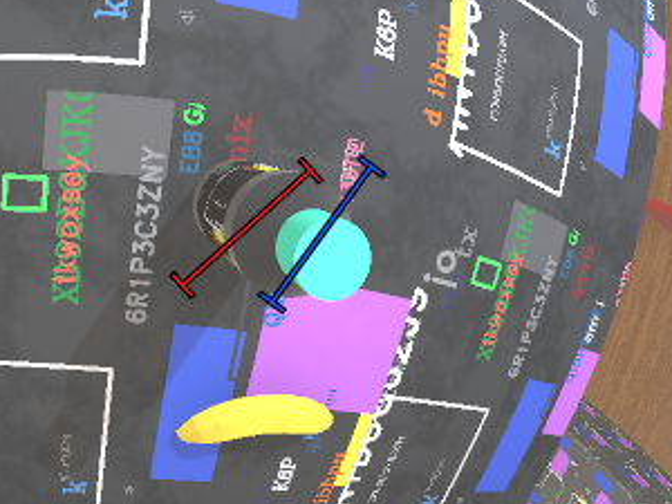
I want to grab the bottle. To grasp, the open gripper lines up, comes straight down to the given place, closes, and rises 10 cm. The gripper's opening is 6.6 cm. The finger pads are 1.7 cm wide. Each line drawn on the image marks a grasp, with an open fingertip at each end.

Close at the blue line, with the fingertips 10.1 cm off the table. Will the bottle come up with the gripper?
Yes.
